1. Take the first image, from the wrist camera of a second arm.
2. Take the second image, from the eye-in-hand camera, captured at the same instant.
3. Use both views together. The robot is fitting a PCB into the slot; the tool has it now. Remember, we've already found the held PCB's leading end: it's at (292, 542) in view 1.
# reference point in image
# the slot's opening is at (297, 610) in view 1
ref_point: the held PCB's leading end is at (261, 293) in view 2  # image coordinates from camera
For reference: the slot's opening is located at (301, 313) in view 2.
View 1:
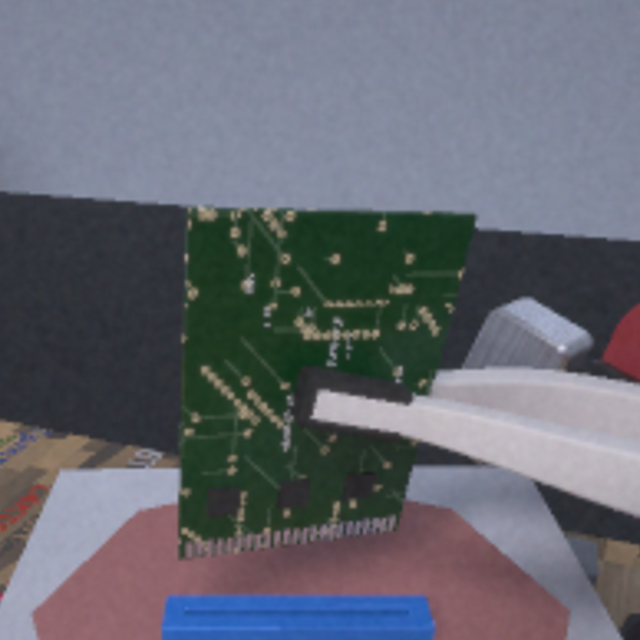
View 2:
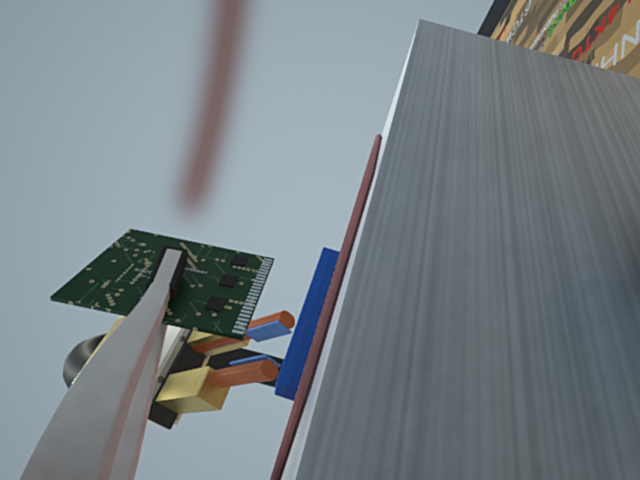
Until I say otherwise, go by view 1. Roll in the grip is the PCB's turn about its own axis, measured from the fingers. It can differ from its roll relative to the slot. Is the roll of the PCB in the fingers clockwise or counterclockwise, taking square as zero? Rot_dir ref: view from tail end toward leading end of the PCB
Counterclockwise
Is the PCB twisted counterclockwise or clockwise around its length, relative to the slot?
Counterclockwise
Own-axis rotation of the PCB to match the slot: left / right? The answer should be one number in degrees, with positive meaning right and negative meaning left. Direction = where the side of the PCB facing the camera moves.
-20.4
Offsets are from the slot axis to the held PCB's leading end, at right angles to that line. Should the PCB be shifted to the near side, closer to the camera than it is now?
Yes
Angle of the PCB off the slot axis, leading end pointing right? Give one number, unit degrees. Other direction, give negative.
-6.1
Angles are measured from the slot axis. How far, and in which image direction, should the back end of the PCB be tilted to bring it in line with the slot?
6.1° to the left
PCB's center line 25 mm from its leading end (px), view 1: (308, 431)
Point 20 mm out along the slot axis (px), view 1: (298, 532)
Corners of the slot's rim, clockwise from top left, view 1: (185, 608), (408, 607), (410, 613), (184, 614)
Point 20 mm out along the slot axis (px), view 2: (249, 296)
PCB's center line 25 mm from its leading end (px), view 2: (193, 279)
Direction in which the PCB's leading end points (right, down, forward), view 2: [0.98, 0.20, 0.00]
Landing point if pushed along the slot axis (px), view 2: (302, 307)
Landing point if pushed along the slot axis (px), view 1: (291, 603)
